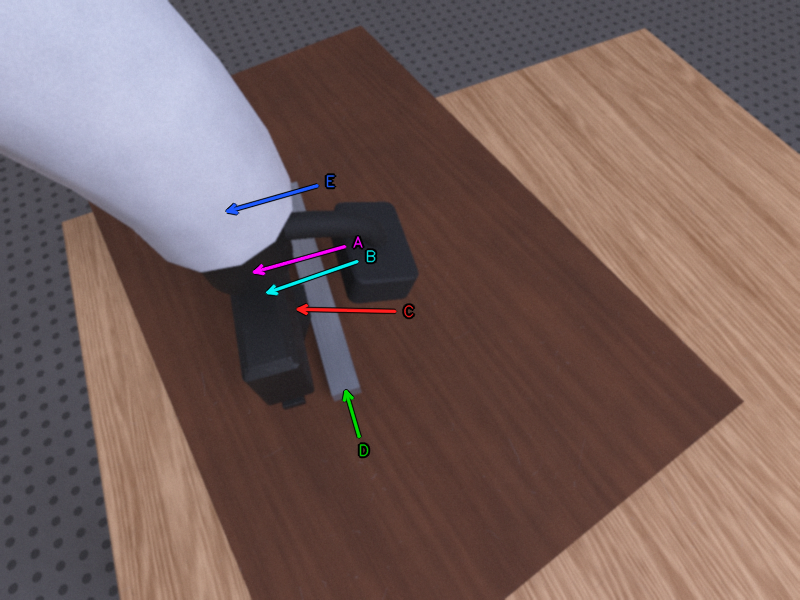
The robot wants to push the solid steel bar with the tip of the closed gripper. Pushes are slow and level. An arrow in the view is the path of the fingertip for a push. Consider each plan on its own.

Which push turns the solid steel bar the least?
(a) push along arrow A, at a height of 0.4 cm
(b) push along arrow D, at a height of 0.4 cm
(b)

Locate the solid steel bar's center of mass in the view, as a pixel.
(313, 279)
